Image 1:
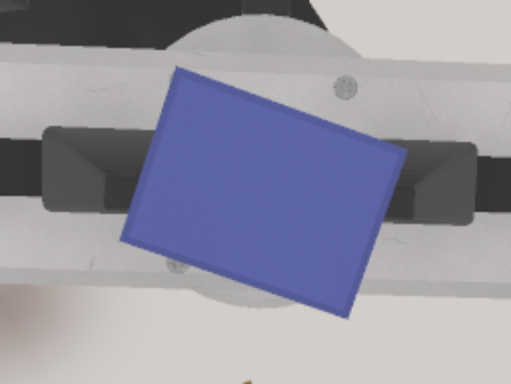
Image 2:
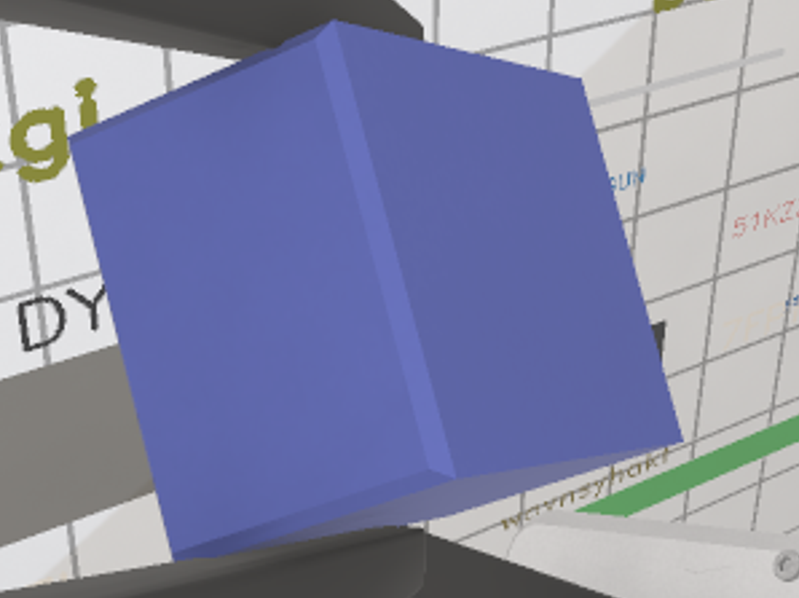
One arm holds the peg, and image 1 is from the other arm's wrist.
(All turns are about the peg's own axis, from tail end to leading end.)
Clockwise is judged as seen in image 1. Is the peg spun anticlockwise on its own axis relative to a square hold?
no

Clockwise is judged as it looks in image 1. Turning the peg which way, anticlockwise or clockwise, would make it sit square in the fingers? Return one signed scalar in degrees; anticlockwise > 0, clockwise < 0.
17
